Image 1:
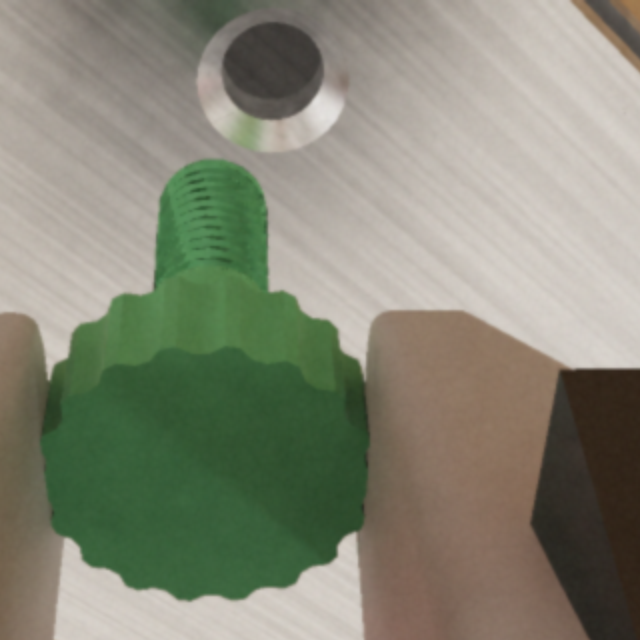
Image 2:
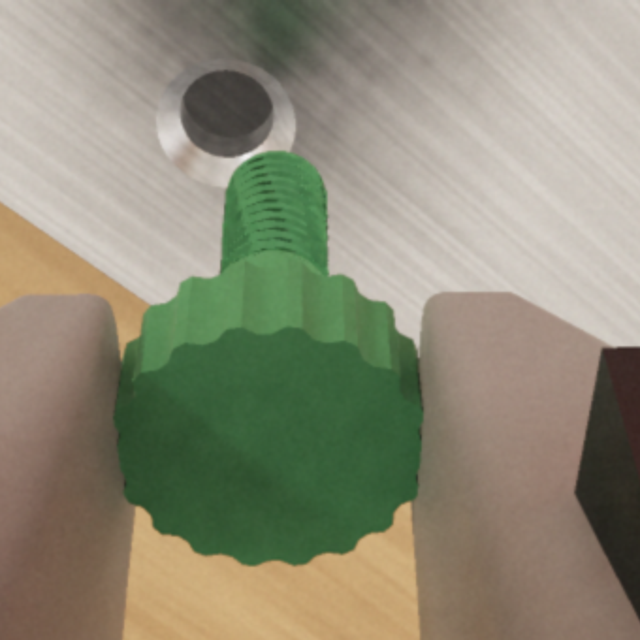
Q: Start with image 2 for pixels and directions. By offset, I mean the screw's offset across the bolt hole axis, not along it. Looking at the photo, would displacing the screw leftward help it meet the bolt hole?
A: Yes

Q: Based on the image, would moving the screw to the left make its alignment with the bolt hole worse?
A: No

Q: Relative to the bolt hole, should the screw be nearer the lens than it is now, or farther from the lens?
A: Farther
